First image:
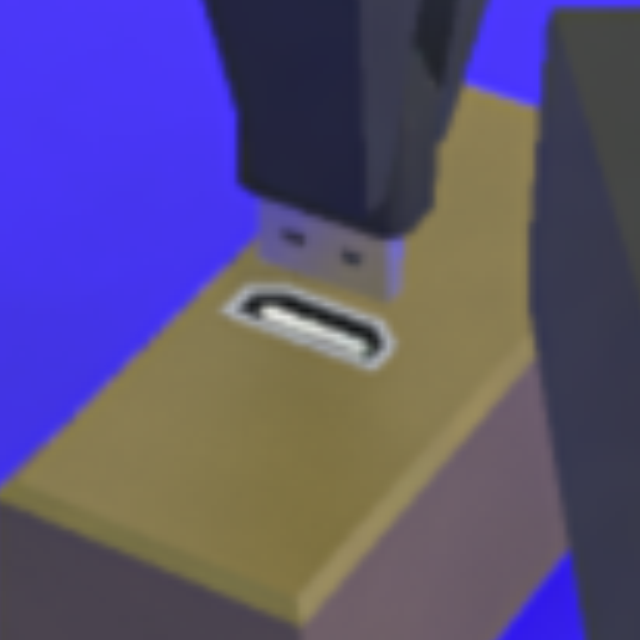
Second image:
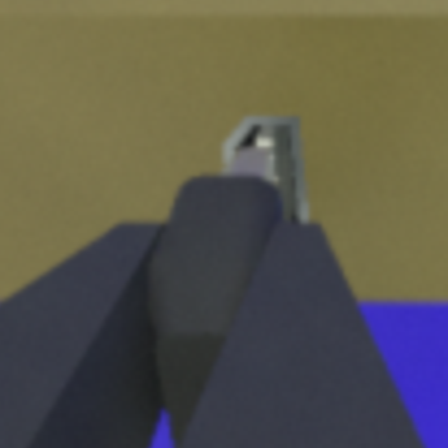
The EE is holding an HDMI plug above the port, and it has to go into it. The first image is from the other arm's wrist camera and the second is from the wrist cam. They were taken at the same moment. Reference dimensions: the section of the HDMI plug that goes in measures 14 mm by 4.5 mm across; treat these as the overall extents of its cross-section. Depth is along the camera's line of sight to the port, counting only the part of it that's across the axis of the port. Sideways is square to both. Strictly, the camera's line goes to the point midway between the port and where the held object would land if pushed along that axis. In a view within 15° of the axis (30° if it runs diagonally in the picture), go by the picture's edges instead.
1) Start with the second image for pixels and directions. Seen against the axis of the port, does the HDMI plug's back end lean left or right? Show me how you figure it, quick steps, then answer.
Tip at [254, 216]
20 mm back along its center line: [220, 343]
If it were straight, that would be at [208, 339]
The difference has a component of 12.4 px right
At about 13.31 px/mm, that's 12.4 / 13.31 = 0.9 mm
Its back end leans asin(0.9 / 20) = 3° that way, so its tip points left
=> right
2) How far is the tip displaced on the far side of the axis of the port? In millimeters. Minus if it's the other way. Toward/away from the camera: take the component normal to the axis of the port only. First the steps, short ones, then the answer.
The second image: tip at [254, 216], port at [268, 197]
The first image: tip at [333, 270], port at [314, 322]
Let g be the gap along the axis, d the offset away from the second image's camera, and s the offset to the right in the second image
s ≈ -0.6 mm
In the second image it looks 2.0 mm out along the axis: 0.49 g + 0.87 d = 2.0
In the first image it looks 5.0 mm out along the axis: 0.79 g + 0.47 d - 0.39 s = 5.0
Solving: g = 7.0 mm, d = -1.7 mm
=> -1.7
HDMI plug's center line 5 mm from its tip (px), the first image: [334, 228]
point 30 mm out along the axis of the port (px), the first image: [330, 62]
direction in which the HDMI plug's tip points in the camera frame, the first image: [0.03, 0.80, 0.60]
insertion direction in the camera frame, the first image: [-0.01, 0.82, 0.57]
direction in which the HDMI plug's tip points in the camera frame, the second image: [-0.04, -0.53, 0.85]
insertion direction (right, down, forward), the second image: [0.00, -0.52, 0.86]
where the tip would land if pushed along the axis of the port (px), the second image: [267, 181]
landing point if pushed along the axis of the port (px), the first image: [329, 328]
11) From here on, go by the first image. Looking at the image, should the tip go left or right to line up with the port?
left
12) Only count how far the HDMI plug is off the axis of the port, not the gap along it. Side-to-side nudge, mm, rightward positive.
-1.5 mm
